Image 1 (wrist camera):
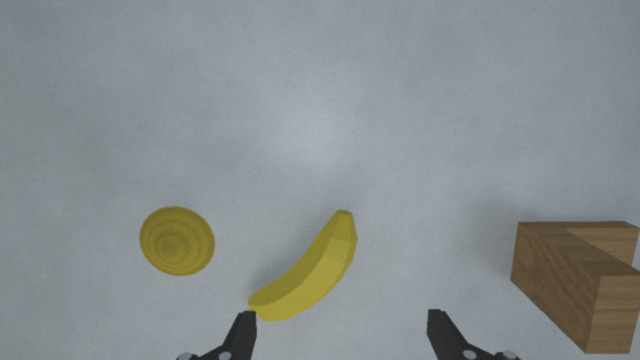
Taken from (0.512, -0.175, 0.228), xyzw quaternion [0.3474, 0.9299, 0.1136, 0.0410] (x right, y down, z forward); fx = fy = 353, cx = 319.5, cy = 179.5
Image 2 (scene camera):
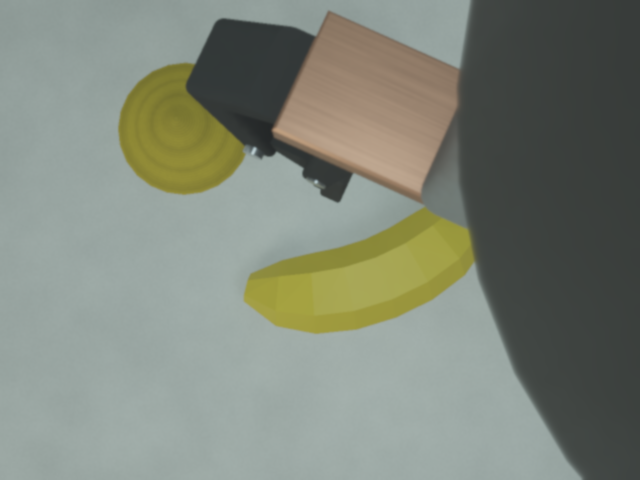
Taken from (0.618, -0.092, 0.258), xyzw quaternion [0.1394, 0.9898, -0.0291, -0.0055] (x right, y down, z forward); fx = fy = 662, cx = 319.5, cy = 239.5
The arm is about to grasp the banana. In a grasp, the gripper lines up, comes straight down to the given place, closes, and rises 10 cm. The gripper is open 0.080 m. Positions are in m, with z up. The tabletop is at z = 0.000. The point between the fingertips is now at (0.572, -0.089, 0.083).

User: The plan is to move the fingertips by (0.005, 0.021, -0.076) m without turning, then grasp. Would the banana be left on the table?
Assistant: Yes
